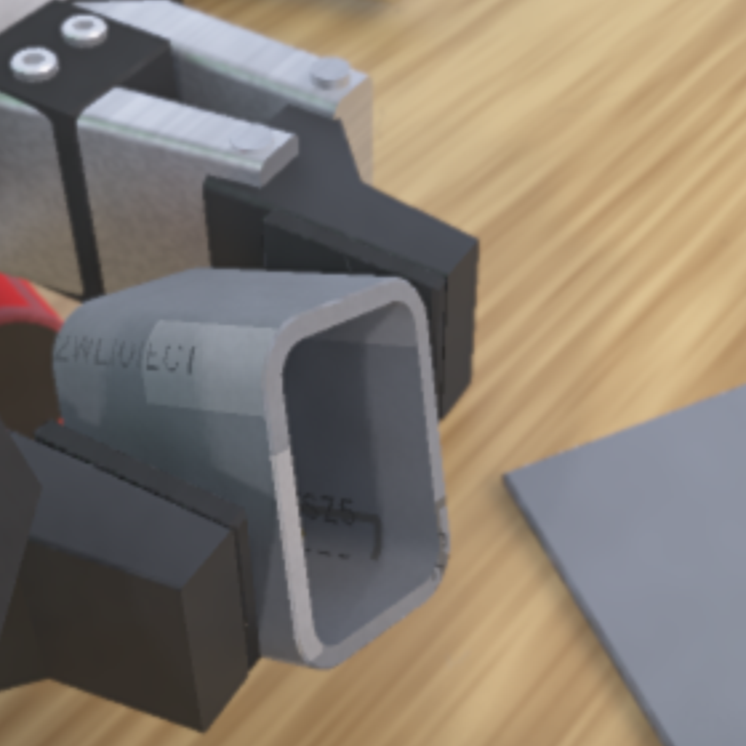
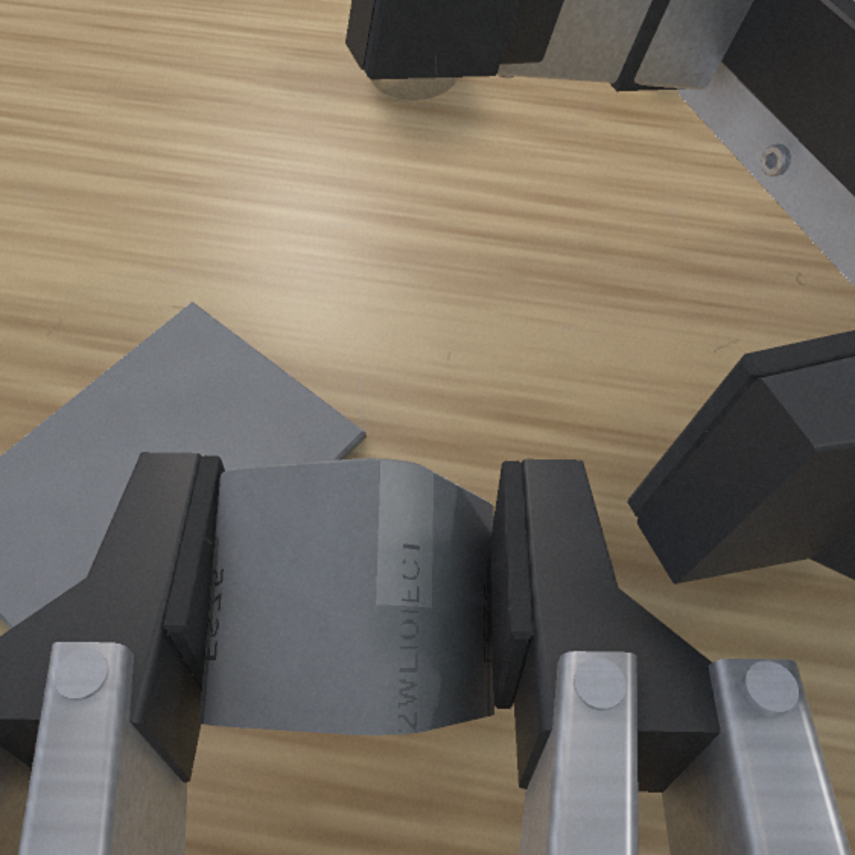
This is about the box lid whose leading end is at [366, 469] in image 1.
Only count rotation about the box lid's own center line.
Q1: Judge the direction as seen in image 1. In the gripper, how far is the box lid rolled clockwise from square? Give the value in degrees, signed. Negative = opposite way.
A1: 22

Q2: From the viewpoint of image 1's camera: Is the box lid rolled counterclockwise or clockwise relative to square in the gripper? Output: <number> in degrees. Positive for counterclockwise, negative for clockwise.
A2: -22

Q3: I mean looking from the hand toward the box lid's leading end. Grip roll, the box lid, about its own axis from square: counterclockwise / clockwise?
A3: Counterclockwise

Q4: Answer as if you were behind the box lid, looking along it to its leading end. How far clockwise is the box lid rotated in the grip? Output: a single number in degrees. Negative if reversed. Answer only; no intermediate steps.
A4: -22
